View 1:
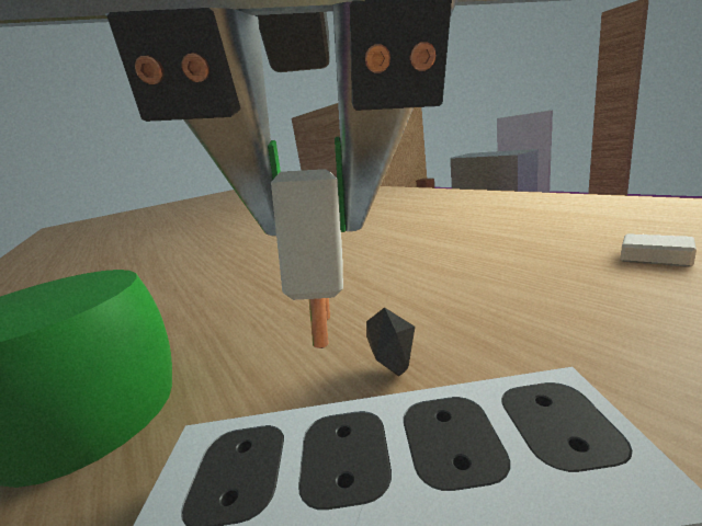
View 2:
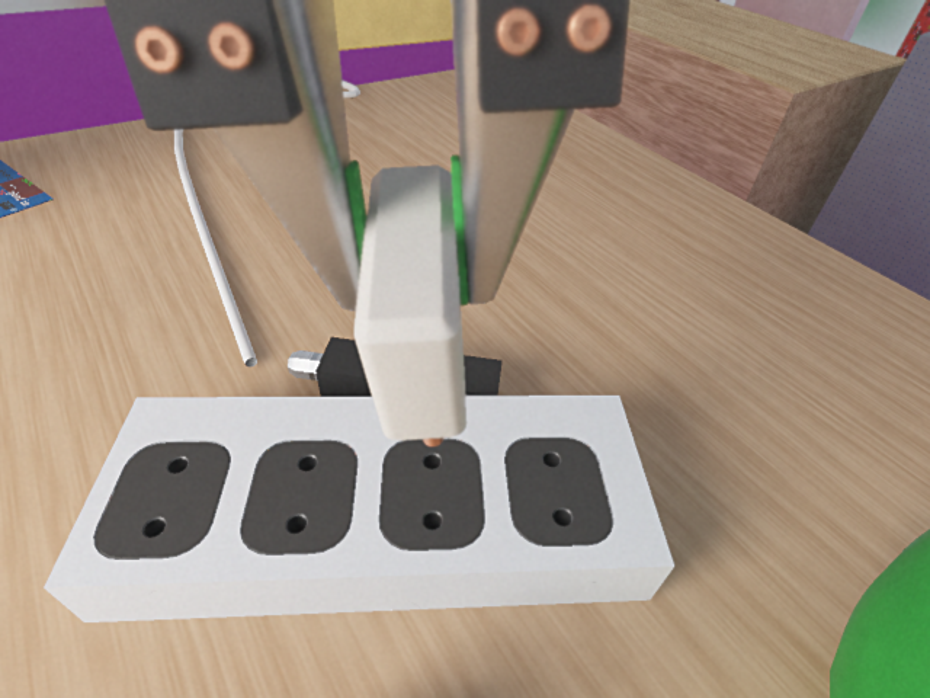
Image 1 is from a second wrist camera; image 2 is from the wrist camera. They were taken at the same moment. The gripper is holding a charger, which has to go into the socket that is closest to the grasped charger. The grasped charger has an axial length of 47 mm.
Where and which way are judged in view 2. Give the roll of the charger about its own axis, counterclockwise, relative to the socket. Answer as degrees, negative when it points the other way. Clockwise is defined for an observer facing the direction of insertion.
0
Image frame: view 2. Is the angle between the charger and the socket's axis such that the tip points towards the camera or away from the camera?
away
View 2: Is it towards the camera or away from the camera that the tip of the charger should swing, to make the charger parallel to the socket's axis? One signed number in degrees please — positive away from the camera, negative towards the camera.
-6
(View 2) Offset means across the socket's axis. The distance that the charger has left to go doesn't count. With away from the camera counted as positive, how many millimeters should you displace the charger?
4.5 mm
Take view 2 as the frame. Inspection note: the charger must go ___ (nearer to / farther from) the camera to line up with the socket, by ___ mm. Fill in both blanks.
Farther from, 4.5 mm
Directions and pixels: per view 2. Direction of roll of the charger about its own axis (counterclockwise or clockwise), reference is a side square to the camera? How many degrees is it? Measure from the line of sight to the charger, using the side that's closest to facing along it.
clockwise, 7°
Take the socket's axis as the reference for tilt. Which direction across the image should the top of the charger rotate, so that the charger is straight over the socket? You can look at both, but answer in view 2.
Right
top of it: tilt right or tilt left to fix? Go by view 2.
right
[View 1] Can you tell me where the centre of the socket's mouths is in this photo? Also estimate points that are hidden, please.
(344, 453)
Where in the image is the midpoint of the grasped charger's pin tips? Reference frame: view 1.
(322, 331)
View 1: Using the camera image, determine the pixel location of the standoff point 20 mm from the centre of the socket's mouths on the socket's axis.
(334, 405)
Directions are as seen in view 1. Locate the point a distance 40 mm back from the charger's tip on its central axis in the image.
(311, 197)
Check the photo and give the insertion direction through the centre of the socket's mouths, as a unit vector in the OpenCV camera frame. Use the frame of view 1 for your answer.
[0.15, 0.93, 0.32]
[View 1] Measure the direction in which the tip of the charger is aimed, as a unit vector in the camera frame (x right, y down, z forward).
[0.05, 0.97, 0.23]
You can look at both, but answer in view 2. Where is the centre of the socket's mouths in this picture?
(432, 489)
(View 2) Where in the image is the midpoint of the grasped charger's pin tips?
(433, 401)
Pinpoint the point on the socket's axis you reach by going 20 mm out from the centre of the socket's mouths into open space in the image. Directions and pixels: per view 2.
(433, 447)
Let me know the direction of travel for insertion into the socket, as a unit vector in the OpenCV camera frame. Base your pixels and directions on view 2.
[-0.07, 0.71, 0.70]
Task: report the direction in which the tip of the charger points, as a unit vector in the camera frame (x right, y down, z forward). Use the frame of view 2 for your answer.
[0.02, 0.63, 0.77]
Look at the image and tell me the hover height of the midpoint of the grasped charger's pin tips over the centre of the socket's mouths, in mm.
43.9 mm
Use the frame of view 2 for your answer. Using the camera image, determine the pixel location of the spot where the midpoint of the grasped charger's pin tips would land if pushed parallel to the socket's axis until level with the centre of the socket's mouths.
(431, 503)
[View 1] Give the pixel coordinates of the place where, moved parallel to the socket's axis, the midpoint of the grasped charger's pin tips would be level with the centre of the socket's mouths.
(344, 442)
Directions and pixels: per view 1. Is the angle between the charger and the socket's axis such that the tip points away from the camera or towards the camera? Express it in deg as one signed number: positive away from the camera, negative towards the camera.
-5
